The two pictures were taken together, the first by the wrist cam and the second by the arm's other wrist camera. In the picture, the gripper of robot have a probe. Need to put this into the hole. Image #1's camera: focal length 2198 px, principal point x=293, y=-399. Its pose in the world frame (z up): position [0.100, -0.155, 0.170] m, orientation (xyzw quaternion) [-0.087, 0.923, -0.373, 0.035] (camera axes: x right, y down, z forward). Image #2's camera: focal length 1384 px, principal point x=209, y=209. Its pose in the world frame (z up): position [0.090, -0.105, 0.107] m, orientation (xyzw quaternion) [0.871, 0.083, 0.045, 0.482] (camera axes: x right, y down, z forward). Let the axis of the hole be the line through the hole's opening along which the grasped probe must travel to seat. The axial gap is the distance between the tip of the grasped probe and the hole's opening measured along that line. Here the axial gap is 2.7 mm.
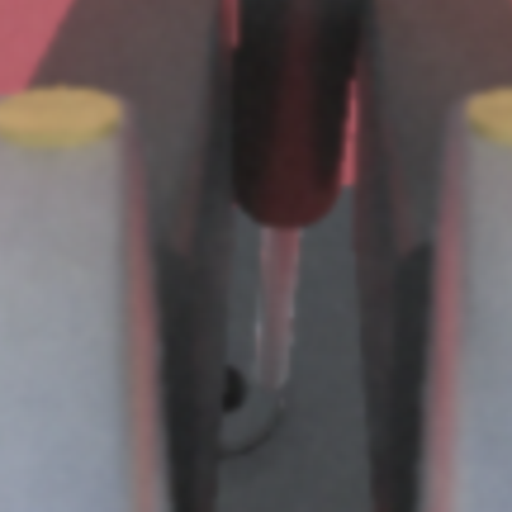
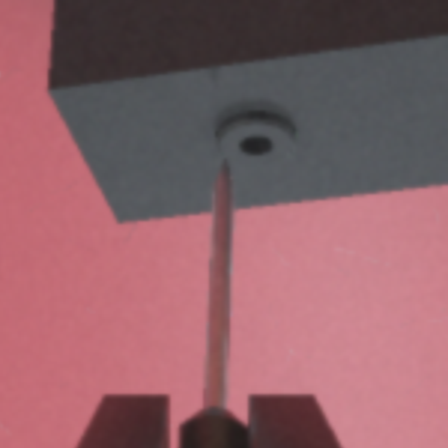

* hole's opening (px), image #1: x=222, y=389
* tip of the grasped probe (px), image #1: x=269, y=392
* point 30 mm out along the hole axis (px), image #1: x=210, y=163
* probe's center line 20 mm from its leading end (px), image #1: x=279, y=255
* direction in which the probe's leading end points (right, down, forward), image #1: [-0.04, 0.68, 0.74]
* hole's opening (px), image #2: x=256, y=145
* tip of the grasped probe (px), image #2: x=225, y=159
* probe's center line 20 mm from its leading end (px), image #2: x=218, y=335
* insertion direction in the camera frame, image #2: [0.00, -0.85, 0.53]
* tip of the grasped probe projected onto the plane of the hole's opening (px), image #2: x=225, y=137
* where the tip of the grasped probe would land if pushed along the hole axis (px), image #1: x=269, y=410
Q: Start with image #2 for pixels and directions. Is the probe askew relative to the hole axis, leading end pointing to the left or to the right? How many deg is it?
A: right, 2°
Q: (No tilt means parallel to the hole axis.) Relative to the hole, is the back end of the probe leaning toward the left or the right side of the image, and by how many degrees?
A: Toward the left side, 2 degrees
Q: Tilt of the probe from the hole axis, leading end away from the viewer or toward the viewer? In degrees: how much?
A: away, 2°
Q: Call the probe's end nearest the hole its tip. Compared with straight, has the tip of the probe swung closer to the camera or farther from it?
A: farther
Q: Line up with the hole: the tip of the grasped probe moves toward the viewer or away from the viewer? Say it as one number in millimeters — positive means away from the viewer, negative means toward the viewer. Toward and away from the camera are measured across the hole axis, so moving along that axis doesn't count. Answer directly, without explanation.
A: +1.6
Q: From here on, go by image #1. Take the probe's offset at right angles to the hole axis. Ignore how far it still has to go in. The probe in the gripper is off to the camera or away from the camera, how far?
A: To the camera, 1.6 mm.
